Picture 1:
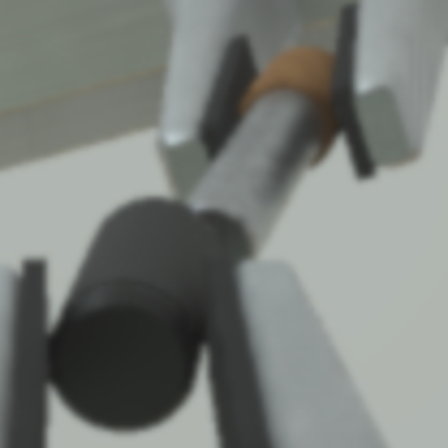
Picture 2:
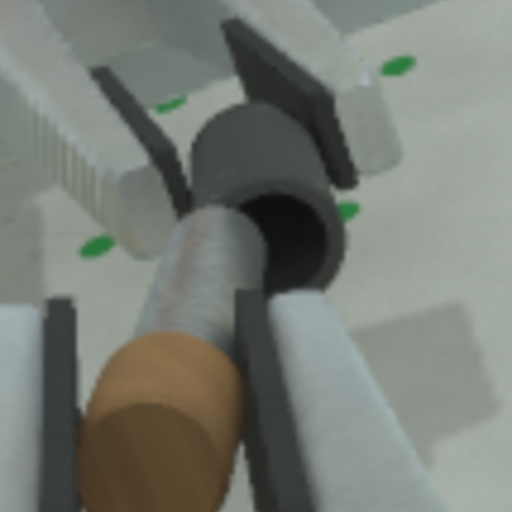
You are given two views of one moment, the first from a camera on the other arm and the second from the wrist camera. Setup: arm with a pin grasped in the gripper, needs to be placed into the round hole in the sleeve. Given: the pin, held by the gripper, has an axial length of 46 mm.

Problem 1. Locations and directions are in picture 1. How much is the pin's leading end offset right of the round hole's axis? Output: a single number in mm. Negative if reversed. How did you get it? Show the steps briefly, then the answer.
Tip at (210, 247), round hole at (157, 260)
Gap along the axis ≈ 0.6 mm
Pushed straight in, it lands at (210, 249)
Its miss has a component of 47.5 px right
Scale that way ≈ 13.02 px/mm
Offset = 47.5 / 13.02 = 3.6 mm
Answer: +3.6

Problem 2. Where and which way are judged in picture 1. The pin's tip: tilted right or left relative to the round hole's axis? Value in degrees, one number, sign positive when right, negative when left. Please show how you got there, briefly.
Tip at (210, 247)
30 mm back along its center line: (278, 139)
If it were straight, that would be at (236, 153)
The difference has a component of 35.4 px right
At about 11.32 px/mm, that's 35.4 / 11.32 = 3.1 mm
Its rear end leans asin(3.1 / 30) = 6° that way, so its tip points left
Answer: -6

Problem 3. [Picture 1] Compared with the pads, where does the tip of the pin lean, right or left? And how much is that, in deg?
Left, 8°

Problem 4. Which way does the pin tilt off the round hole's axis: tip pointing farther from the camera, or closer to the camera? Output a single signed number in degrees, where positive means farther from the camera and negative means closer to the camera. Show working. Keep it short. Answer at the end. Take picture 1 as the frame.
Tip at (210, 247)
30 mm back along its center line: (278, 139)
If it were straight, that would be at (236, 153)
The difference has a component of 26.2 px closer to the camera
At about 10.88 px/mm, that's 26.2 / 10.88 = 2.4 mm
Its rear end leans asin(2.4 / 30) = 5° that way, so its tip points farther from the camera
Answer: +5

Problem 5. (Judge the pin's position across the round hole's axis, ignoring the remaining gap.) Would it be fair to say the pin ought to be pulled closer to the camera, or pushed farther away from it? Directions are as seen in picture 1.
pushed

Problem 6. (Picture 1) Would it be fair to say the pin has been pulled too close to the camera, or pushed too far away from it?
pulled
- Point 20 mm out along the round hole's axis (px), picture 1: (180, 193)
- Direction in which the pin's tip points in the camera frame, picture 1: [-0.20, 0.28, -0.94]
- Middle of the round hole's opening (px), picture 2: (274, 244)
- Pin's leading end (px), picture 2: (217, 253)
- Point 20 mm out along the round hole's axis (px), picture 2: (296, 325)
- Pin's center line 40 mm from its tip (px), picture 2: (160, 435)
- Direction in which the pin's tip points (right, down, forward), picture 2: [0.07, -0.23, 0.97]
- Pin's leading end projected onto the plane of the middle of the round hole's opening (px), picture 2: (216, 251)
